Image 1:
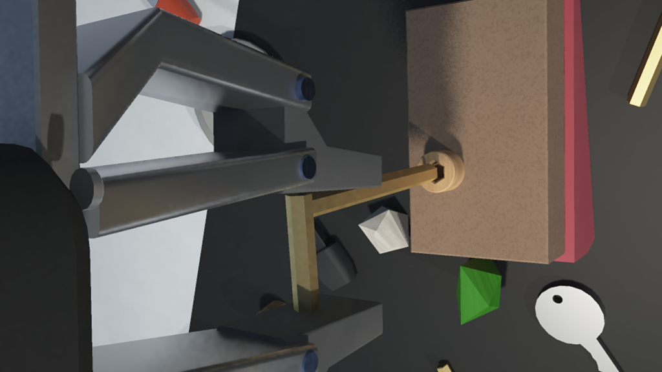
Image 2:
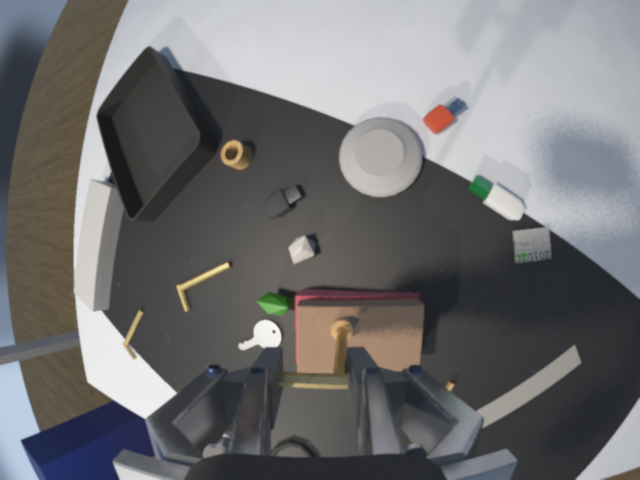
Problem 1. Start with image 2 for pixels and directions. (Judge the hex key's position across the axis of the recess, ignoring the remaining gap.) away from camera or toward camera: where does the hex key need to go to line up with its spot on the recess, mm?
away from camera, 0.8 mm
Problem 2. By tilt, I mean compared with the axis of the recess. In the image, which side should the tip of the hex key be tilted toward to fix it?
Left
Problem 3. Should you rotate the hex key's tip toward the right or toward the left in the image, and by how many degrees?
Toward the left, 3°
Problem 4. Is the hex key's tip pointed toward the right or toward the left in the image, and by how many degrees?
Toward the right, 3°
